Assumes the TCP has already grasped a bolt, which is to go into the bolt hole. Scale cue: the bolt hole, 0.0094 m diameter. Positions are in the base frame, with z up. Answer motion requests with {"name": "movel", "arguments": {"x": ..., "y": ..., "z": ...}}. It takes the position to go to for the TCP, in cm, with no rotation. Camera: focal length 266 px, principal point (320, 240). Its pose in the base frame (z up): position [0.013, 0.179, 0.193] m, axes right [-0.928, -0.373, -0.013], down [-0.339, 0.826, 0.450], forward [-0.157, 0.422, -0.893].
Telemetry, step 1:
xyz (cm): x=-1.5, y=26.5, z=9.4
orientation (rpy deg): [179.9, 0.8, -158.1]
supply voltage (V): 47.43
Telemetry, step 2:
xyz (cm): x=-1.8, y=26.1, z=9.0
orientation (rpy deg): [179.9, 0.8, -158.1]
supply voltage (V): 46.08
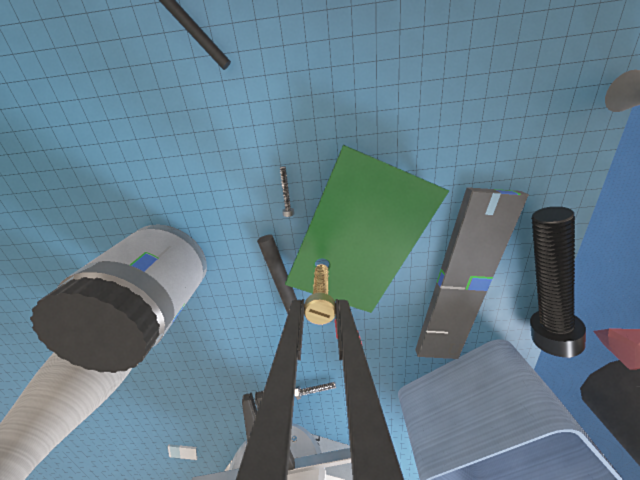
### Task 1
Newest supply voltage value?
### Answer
46.08 V
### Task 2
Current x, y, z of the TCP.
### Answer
x=-1.8, y=26.1, z=9.0
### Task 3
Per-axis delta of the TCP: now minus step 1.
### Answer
x=-0.3, y=-0.4, z=-0.4
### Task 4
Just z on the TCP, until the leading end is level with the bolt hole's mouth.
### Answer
{"name": "movel", "arguments": {"x": -1.8, "y": 26.1, "z": 8.0}}
